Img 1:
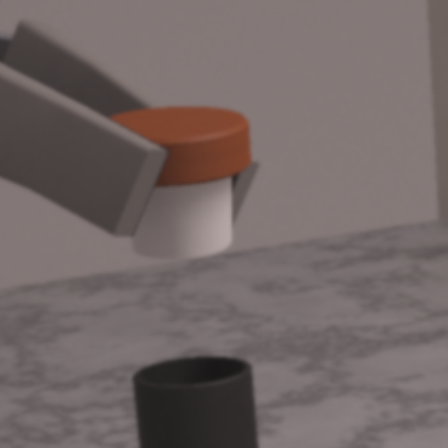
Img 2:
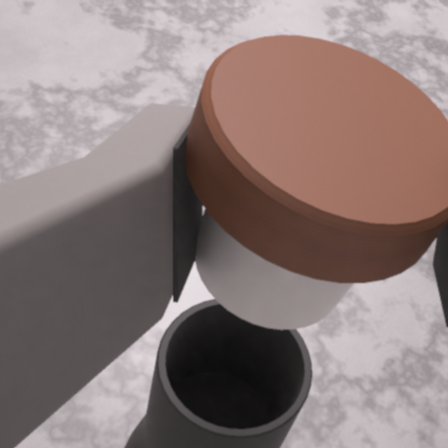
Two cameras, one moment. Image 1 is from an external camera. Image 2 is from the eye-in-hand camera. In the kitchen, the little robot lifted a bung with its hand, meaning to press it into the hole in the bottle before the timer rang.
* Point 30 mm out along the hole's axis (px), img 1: (182, 256)
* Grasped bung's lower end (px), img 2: (270, 264)
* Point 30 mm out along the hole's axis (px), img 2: (267, 276)
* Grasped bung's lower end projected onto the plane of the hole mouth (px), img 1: (193, 370)
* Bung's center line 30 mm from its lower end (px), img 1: (172, 127)
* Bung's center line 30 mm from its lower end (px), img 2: (339, 128)
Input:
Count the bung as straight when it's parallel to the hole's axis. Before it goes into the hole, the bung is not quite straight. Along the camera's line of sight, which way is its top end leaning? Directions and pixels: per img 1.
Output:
Toward the camera
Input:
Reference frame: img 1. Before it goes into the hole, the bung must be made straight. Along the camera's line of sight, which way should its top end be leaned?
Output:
Away from the camera
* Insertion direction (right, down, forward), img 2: [-0.24, 0.61, 0.76]
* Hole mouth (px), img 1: (192, 370)
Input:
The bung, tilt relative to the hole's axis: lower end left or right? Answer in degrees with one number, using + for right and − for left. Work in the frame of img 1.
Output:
0
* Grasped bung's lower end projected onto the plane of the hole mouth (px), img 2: (235, 362)
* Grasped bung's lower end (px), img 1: (181, 244)
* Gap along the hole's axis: 3.32 cm
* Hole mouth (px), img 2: (236, 362)
